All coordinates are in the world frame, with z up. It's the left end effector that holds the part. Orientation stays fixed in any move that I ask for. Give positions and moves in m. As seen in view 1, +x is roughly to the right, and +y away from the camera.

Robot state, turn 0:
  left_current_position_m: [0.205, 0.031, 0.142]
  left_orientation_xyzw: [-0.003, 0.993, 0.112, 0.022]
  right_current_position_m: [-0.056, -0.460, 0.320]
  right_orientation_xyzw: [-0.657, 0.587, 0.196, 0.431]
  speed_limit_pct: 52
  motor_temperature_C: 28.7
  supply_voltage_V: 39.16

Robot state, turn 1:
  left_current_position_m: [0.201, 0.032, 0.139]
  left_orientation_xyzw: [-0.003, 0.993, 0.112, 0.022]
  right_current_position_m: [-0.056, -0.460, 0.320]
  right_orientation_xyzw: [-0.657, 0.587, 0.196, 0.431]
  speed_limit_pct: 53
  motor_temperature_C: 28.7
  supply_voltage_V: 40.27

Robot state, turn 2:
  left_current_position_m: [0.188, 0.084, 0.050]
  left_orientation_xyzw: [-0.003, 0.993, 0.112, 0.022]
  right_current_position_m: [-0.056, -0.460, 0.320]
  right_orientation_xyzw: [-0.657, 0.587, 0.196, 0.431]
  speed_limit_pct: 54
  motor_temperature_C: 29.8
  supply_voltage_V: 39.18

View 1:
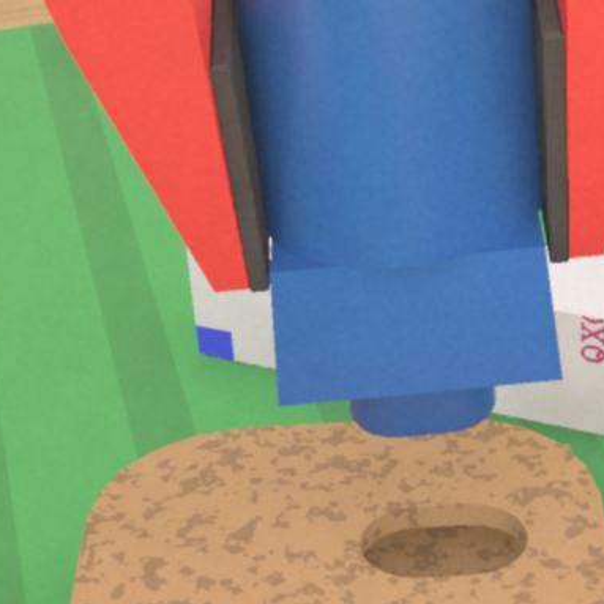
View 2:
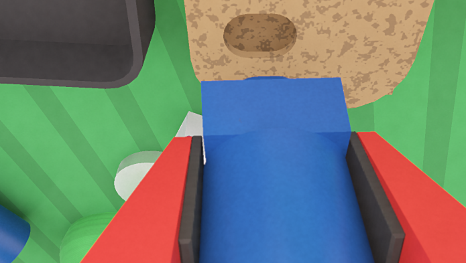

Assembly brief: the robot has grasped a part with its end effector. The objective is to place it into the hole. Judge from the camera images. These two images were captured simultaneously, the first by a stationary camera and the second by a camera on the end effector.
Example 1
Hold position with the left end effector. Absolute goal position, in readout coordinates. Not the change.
[0.188, 0.084, 0.050]
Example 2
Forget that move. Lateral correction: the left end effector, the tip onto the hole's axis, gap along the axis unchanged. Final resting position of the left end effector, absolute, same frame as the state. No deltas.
[0.190, 0.074, 0.050]
